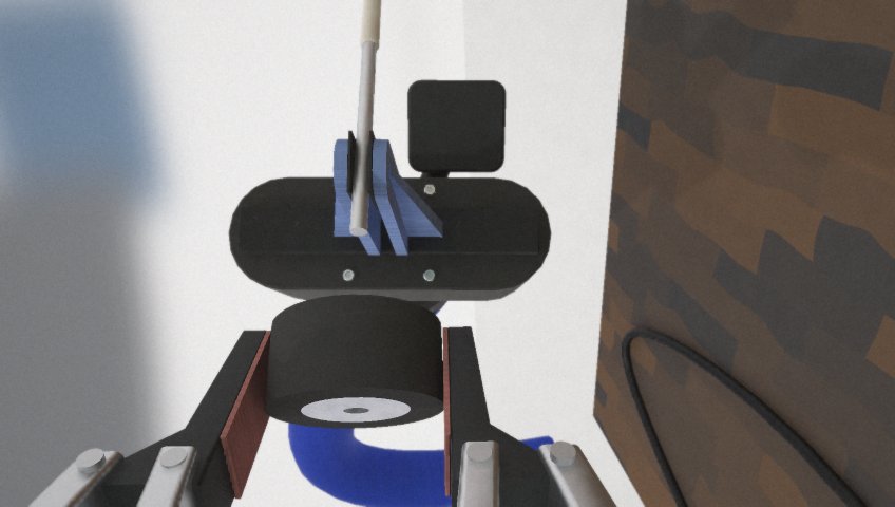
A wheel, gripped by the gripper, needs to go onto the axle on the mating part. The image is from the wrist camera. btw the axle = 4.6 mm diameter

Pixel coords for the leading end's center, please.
(358, 326)
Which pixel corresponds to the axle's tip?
(358, 231)
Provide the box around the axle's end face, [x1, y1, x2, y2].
[349, 227, 367, 236]
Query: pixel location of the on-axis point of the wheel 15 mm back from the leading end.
(356, 384)
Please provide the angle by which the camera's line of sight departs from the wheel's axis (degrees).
70
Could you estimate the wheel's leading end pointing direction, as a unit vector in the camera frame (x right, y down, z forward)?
[-0.04, -0.89, 0.45]
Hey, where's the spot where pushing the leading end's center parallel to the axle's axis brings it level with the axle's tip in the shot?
(362, 246)
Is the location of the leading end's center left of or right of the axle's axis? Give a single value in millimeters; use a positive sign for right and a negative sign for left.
1.3
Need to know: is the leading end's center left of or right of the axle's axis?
right
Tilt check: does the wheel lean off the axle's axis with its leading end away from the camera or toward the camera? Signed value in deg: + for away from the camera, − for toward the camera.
-1
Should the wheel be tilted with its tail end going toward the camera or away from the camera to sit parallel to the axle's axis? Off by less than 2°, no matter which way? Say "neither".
neither
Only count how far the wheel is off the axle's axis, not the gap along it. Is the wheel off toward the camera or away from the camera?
away from the camera
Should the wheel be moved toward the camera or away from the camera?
toward the camera
